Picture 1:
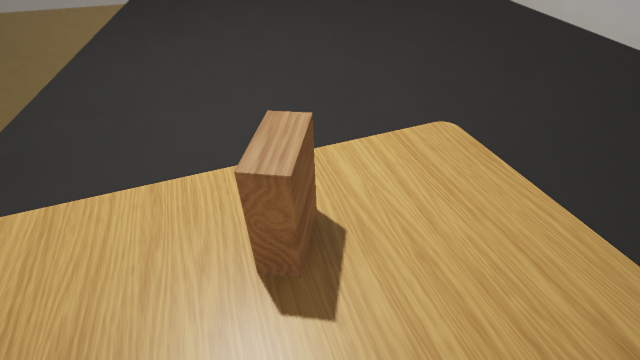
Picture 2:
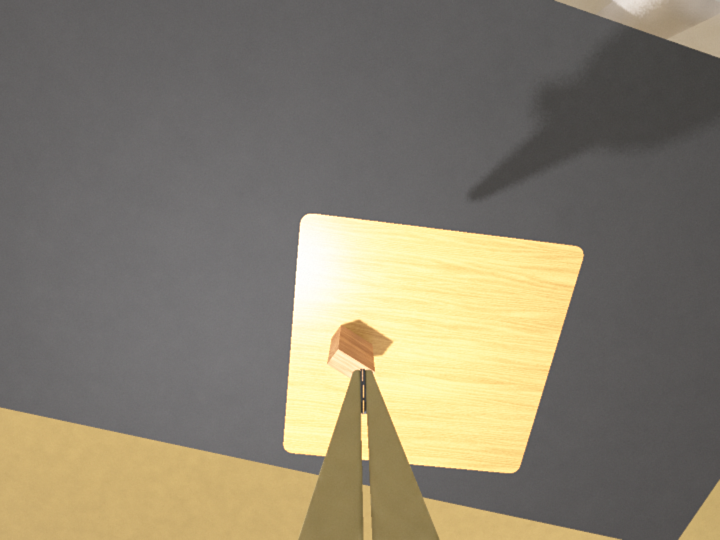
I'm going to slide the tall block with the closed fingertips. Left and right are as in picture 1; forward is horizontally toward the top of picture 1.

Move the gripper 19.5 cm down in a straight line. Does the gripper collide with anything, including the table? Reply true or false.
false
